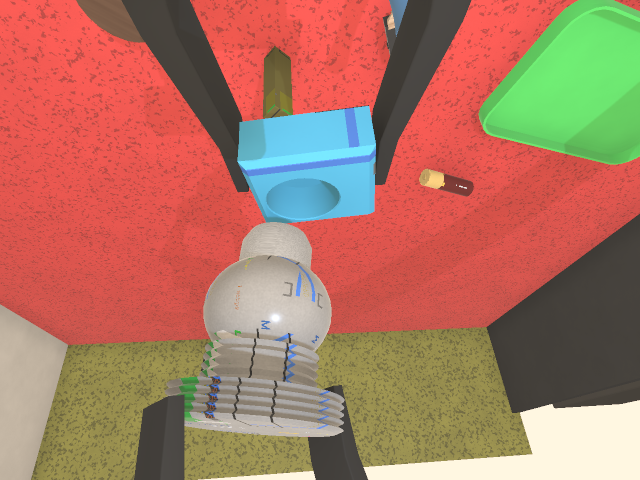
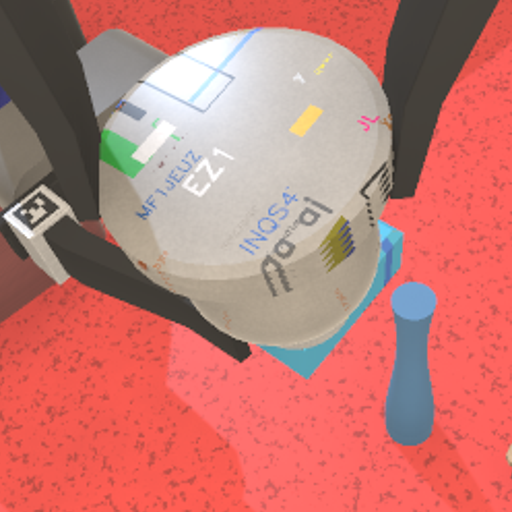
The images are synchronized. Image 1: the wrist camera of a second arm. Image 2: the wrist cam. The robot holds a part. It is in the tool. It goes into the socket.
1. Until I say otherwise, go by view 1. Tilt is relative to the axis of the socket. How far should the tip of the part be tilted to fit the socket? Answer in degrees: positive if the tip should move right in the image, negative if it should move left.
-7°

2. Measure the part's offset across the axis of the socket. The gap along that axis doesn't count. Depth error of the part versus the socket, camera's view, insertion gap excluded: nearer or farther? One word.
farther

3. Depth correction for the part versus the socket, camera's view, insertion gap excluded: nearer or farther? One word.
nearer

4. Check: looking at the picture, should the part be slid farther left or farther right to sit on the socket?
Farther right

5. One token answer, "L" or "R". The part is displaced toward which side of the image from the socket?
L

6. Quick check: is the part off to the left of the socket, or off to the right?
It's off to the left.

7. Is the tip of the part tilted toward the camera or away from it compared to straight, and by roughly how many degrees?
Away from the camera, 2°

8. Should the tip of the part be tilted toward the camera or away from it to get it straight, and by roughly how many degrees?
Toward the camera, 2°

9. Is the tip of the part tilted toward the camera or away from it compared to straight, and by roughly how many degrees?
Away from the camera, 2°
